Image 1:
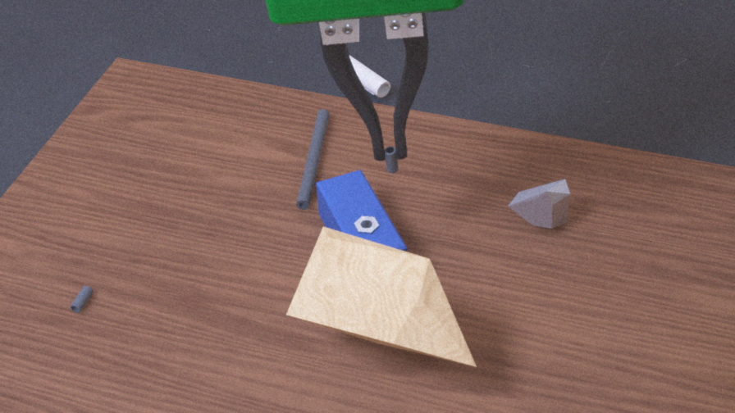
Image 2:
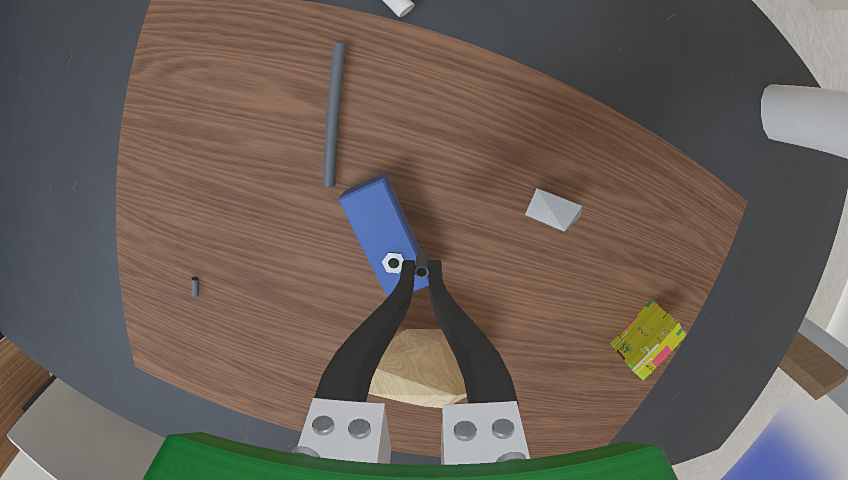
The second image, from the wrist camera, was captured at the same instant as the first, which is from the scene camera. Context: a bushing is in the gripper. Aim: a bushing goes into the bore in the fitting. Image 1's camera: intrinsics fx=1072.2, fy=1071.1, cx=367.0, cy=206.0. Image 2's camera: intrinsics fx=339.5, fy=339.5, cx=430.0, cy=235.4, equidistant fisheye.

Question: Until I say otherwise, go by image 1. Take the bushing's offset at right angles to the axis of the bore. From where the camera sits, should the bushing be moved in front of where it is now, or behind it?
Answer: in front

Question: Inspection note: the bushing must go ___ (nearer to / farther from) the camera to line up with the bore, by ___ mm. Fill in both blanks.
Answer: Nearer to, 13.7 mm

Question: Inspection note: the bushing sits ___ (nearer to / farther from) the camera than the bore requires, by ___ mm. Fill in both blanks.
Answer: Farther from, 13.7 mm

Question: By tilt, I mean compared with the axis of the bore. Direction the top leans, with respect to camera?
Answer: Toward the camera.

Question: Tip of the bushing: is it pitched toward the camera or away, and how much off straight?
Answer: Away, 3.9°

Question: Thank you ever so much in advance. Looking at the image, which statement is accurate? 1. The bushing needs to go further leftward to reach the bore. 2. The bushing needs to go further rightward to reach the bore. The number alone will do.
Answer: 1

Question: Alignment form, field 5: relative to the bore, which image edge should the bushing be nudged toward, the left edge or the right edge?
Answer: Left edge

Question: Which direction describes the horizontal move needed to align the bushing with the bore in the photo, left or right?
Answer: Left

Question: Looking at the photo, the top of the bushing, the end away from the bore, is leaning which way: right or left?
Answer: left
